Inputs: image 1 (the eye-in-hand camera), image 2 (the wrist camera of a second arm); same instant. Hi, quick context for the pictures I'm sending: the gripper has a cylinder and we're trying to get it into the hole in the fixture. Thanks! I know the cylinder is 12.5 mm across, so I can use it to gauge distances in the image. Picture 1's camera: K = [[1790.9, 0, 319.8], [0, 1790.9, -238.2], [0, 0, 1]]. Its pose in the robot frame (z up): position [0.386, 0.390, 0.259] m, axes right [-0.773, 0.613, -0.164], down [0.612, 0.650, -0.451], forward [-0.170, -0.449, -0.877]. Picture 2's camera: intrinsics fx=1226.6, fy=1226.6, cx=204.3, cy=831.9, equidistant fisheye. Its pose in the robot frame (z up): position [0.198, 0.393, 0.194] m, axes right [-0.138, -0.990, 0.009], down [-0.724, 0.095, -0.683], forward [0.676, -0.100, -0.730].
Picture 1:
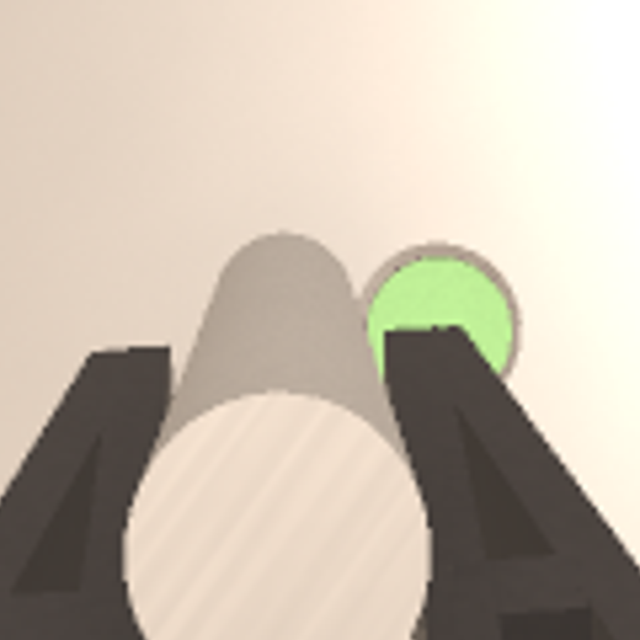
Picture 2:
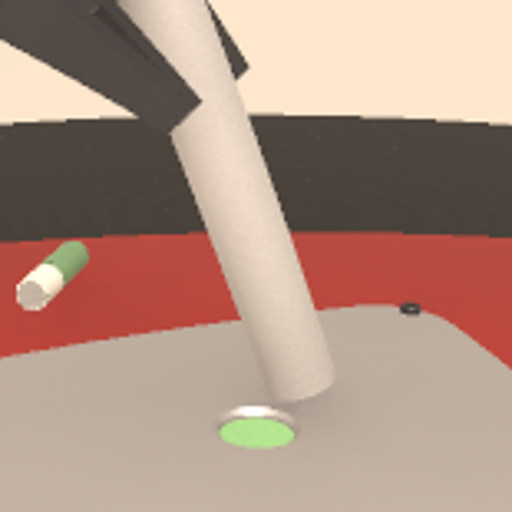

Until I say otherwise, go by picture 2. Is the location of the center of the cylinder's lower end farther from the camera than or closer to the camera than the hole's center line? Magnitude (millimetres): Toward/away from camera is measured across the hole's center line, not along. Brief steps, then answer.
Leading end at (301, 383), hole at (256, 426)
Gap along the axis ≈ 3.5 mm
Pushed straight in, it lands at (300, 400)
Its miss has a component of 28.5 px farther from the camera
Scale that way ≈ 2.58 px/mm
Offset = 28.5 / 2.58 = 11.0 mm
=> Farther, 11.0 mm
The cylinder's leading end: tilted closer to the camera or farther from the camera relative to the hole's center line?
Farther
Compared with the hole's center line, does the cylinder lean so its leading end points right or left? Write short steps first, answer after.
Leading end at (301, 383)
50 mm back along its center line: (208, 124)
If it were straight, that would be at (316, 110)
The difference has a component of 106.9 px left
At about 6.38 px/mm, that's 106.9 / 6.38 = 16.8 mm
Its tail end leans asin(16.8 / 50) = 20° that way, so its leading end points right
=> Right
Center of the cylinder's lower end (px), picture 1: (284, 305)
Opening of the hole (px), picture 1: (436, 328)
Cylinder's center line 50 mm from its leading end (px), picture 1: (281, 400)
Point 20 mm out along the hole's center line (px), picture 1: (409, 284)
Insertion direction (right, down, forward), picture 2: [-0.01, 0.68, 0.73]
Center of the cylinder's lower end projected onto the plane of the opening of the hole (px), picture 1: (291, 312)
